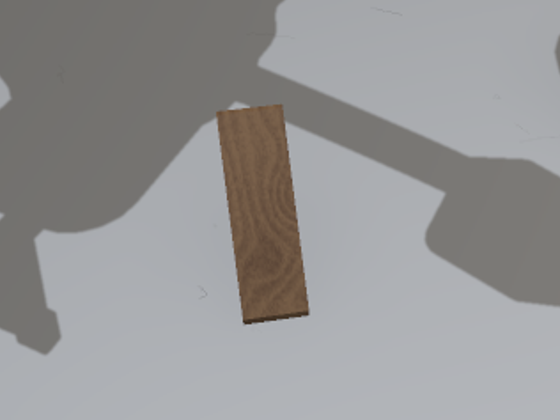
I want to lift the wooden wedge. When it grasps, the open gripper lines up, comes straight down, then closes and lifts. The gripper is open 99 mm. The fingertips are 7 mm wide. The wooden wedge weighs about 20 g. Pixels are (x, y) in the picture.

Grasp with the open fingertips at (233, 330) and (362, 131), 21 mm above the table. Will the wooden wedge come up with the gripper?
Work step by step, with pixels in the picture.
Way in: clear.
The fingers overlap it by 5 mm from their tips.
They meet a corner or a slope.
That's too steep for friction to hold.
Answer: No.
